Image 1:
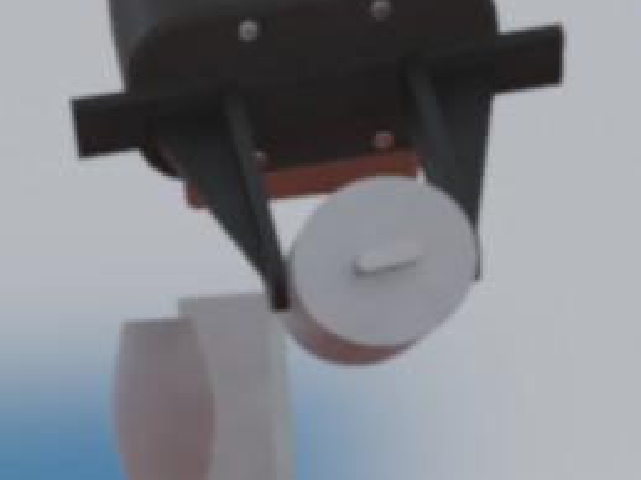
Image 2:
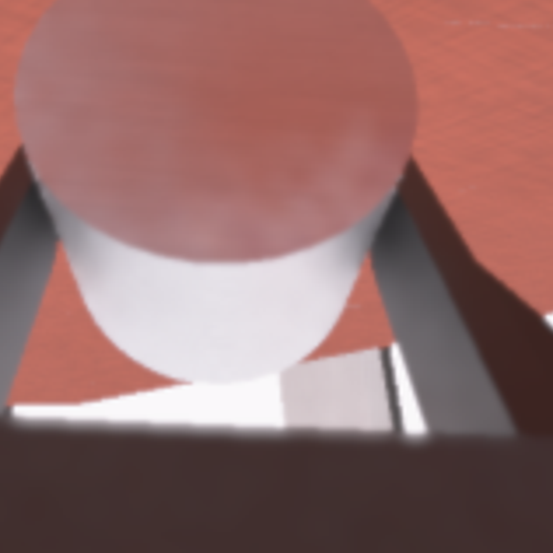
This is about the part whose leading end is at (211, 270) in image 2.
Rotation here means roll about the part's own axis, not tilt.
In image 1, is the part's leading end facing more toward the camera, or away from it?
Toward
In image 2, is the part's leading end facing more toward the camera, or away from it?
Away
